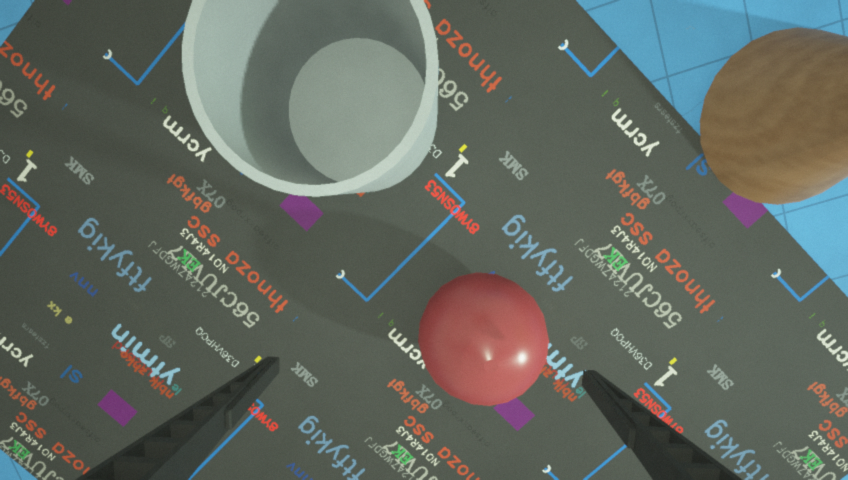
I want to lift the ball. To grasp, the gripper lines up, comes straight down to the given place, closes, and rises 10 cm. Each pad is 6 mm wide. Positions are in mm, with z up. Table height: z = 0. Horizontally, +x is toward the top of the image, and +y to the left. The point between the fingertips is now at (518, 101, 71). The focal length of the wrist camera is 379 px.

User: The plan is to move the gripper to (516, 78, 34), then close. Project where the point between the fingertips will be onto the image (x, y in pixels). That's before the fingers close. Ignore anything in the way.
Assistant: (483, 335)

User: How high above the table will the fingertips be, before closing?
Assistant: 34 mm

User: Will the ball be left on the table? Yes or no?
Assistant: No

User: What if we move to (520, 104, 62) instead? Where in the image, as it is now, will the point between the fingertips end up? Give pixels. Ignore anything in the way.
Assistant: (423, 354)

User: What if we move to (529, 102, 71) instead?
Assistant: (428, 341)

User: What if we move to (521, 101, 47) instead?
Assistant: (430, 337)

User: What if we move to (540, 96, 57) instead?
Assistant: (442, 298)

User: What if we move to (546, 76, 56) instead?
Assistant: (496, 283)

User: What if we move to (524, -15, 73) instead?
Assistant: (775, 361)
